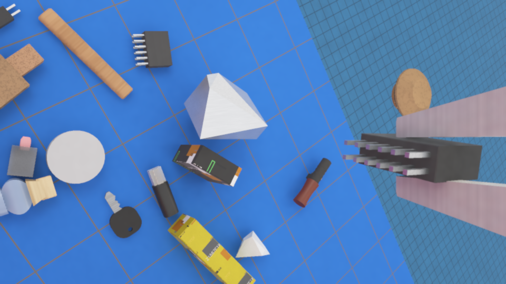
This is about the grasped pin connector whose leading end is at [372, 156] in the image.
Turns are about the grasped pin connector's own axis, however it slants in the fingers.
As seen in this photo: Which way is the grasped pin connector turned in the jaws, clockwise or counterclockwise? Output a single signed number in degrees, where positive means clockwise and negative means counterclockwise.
8

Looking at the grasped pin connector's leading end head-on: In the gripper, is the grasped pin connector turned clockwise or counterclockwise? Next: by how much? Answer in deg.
8° clockwise

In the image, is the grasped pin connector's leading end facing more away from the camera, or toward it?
Toward
